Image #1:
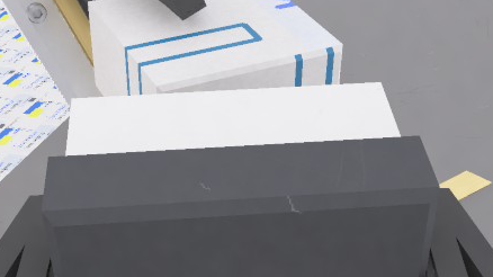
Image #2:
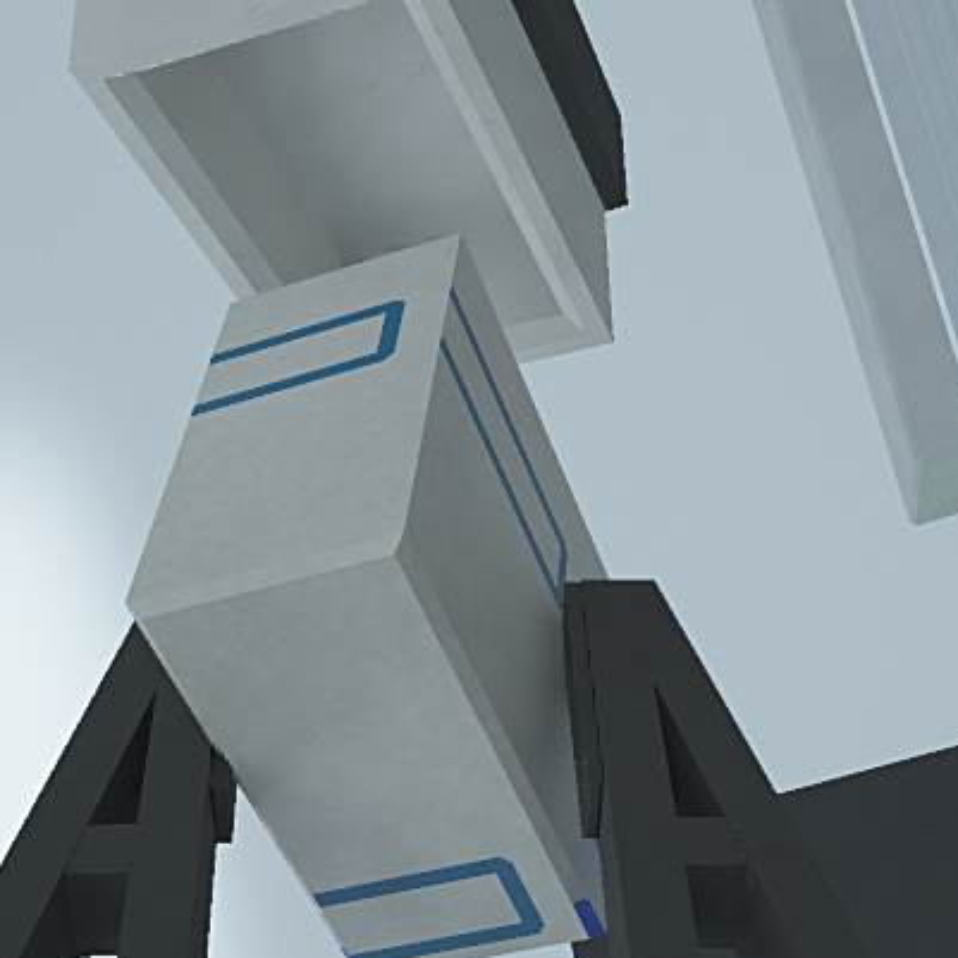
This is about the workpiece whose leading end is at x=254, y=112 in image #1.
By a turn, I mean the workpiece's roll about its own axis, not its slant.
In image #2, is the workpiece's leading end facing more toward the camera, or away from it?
away

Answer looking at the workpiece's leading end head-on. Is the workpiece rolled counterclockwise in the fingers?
no

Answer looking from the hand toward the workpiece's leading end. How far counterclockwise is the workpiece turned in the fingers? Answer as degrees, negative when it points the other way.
+22

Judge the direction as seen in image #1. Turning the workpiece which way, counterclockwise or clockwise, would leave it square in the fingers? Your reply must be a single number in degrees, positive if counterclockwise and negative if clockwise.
+22
